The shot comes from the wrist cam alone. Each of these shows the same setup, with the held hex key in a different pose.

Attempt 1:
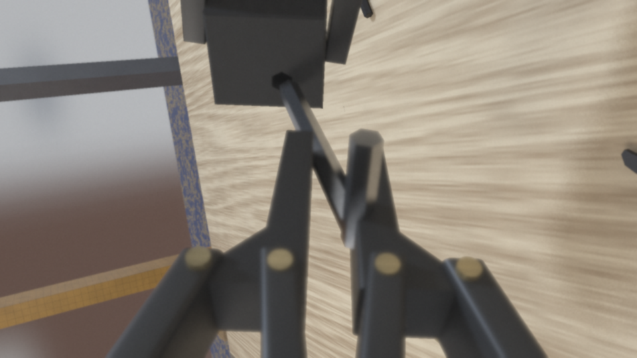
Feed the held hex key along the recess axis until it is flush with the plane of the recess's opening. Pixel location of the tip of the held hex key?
(289, 82)

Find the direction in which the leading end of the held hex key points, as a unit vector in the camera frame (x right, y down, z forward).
[-0.27, -0.59, 0.76]

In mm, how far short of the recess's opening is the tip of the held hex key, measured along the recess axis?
3 mm

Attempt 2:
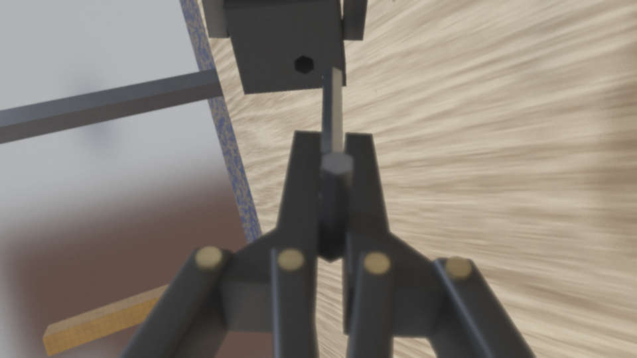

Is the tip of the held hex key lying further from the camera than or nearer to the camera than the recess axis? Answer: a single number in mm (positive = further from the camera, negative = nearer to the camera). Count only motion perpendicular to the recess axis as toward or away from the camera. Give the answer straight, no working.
-4

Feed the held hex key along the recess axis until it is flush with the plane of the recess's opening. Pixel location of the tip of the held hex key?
(332, 54)

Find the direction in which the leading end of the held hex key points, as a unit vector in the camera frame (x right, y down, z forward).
[0.02, -0.70, 0.72]

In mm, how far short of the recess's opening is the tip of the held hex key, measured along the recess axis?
12 mm

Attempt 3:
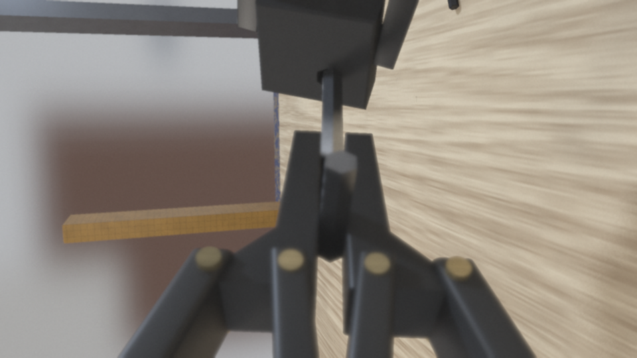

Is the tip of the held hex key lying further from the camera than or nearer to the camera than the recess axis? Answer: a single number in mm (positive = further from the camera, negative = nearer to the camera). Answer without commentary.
-3

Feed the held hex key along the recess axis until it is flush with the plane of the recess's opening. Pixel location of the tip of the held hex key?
(333, 73)

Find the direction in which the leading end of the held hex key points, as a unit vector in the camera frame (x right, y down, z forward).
[0.02, -0.69, 0.72]

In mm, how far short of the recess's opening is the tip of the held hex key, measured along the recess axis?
1 mm

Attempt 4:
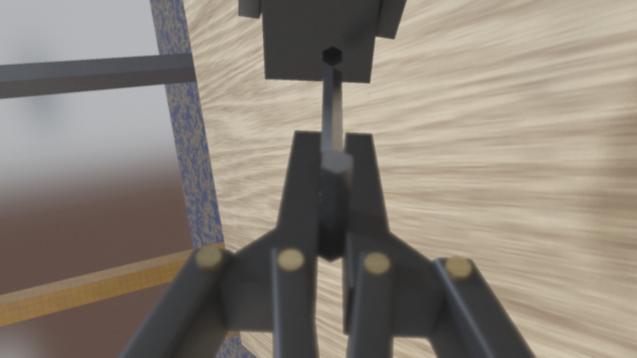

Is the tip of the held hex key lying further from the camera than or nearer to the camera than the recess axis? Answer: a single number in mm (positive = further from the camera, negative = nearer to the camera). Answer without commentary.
0

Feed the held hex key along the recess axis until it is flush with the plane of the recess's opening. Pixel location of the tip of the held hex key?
(332, 56)

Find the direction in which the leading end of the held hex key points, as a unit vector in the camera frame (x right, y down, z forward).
[0.02, -0.69, 0.72]

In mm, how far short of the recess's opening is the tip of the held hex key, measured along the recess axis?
12 mm

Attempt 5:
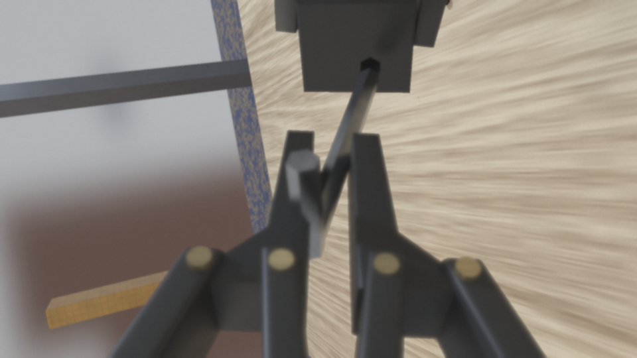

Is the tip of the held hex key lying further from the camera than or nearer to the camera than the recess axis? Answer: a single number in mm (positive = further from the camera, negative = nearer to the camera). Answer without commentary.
-2

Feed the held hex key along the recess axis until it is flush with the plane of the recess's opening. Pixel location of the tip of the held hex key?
(370, 60)

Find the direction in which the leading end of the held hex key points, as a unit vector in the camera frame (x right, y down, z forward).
[0.27, -0.68, 0.68]

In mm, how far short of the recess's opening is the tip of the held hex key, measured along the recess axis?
9 mm

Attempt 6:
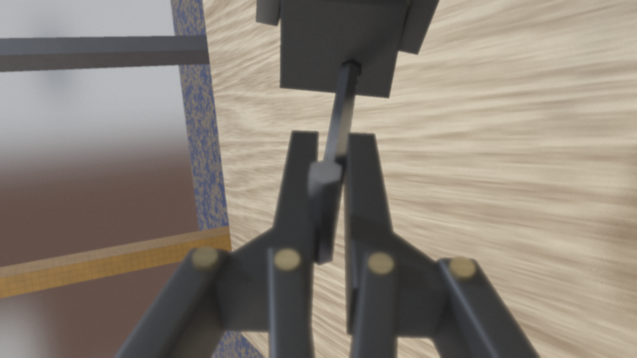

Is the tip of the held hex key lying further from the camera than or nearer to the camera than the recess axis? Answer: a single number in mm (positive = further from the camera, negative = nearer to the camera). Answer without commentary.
-1

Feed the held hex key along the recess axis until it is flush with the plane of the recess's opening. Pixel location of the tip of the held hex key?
(349, 66)

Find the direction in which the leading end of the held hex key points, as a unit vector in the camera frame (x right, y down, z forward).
[0.13, -0.72, 0.68]

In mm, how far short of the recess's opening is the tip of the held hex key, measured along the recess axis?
3 mm

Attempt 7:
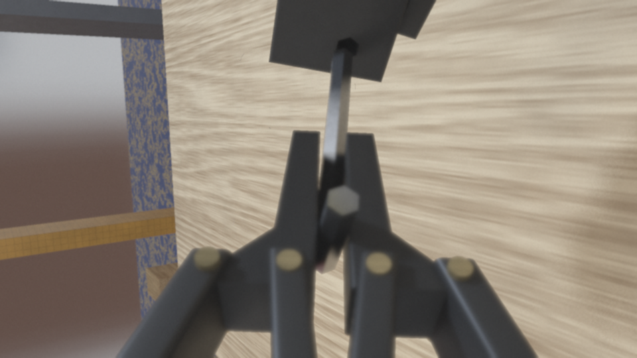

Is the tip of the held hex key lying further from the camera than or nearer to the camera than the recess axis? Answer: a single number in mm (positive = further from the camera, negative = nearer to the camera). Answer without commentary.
1

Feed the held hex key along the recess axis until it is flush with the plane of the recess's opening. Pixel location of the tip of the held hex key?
(342, 52)

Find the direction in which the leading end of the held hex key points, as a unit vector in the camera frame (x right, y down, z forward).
[0.08, -0.82, 0.57]

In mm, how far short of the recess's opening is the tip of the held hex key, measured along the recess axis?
2 mm
